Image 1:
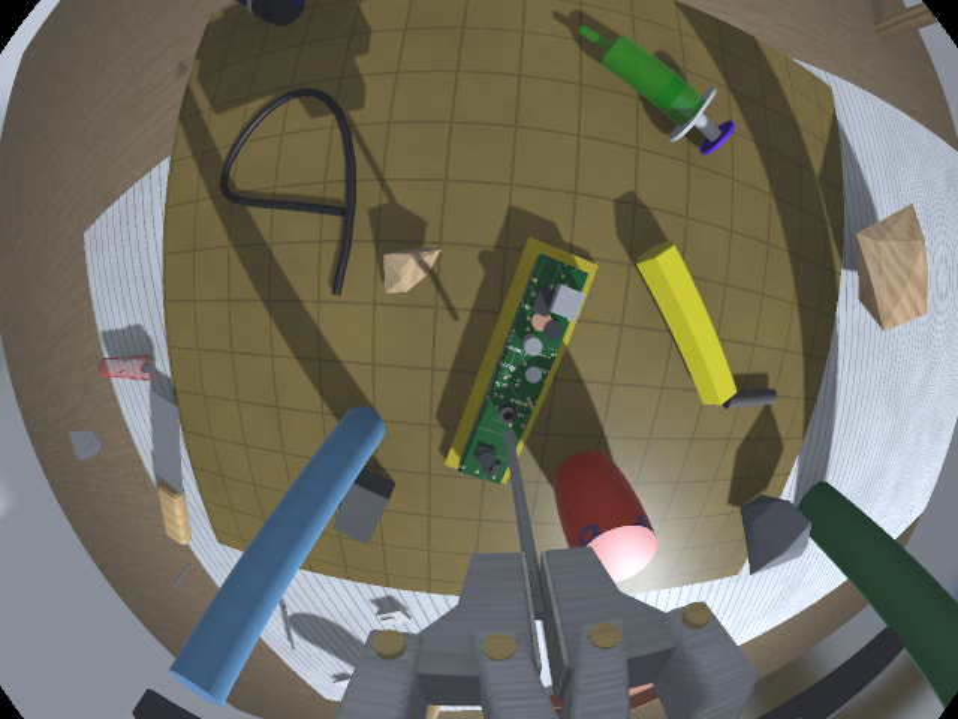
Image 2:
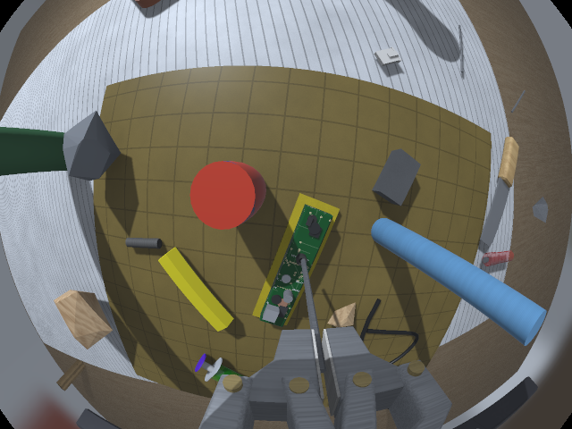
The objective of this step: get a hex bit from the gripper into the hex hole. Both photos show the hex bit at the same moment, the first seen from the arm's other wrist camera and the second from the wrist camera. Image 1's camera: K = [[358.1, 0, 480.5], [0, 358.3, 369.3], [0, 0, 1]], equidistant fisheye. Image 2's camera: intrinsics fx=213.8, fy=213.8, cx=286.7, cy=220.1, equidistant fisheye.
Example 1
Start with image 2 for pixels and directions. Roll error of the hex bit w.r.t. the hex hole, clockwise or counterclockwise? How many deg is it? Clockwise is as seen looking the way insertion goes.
Unclear from this view: somewhere between 6° counterclockwise and 54° counterclockwise. I'd look again from closer, or from another side.
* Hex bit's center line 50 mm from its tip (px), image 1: x=522, y=514
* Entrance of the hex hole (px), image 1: x=507, y=415

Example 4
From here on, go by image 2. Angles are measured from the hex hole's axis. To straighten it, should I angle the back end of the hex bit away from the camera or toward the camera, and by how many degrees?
Toward the camera, 2 degrees

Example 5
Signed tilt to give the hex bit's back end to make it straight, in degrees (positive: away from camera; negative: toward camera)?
-2°
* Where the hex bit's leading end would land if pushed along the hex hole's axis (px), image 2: x=302, y=256
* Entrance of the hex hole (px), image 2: x=301, y=260
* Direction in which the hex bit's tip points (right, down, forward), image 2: [0.00, -0.24, 0.97]
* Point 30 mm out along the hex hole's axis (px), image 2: x=306, y=281
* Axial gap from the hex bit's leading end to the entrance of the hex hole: 7.9 mm

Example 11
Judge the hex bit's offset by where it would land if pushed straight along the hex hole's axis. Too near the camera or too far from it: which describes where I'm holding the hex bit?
Too near the camera.
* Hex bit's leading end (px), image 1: x=508, y=432
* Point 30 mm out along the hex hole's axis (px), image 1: x=513, y=454

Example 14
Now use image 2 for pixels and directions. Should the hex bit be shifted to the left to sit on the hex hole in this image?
Yes

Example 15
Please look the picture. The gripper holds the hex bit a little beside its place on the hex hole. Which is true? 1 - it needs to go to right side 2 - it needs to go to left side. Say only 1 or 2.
2
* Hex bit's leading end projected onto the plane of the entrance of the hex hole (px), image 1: x=506, y=423
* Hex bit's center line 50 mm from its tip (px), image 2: x=311, y=310
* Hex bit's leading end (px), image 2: x=303, y=260
